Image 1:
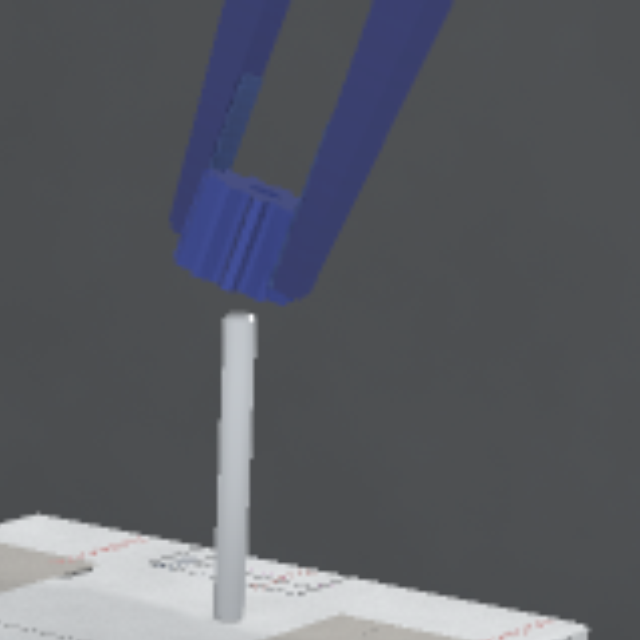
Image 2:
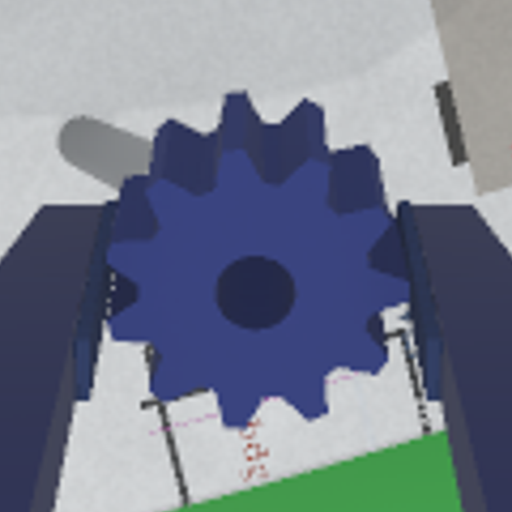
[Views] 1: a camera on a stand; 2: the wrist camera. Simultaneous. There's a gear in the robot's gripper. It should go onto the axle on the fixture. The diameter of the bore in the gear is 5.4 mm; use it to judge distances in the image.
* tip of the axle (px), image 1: (240, 314)
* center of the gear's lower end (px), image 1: (232, 280)
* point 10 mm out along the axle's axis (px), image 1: (242, 251)
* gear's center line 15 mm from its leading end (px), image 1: (264, 192)
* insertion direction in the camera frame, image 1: [-0.04, 0.94, 0.33]
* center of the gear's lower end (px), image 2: (255, 222)
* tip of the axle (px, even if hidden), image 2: (178, 186)
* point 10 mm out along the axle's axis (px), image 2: (205, 199)
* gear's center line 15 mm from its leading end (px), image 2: (255, 292)
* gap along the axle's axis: 4.5 mm
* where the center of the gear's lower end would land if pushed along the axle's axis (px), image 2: (242, 216)
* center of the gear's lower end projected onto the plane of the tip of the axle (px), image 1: (231, 308)

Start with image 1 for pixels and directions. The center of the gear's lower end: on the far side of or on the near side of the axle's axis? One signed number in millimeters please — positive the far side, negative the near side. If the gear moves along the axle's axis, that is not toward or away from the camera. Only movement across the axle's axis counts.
5.3

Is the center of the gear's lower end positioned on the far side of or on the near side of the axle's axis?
far side

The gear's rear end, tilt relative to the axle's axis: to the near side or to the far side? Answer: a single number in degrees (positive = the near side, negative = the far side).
1

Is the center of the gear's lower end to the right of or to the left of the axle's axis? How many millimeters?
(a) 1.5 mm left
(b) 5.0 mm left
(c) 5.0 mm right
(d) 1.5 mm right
a

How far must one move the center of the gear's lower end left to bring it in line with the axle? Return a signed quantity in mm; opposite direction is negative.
-1.5

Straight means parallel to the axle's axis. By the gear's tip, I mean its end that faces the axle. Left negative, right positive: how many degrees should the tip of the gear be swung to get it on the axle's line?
18°

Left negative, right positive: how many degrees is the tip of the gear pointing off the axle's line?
-18°

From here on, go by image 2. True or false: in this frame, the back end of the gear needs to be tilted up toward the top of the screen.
True

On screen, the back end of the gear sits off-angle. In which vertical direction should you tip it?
Up
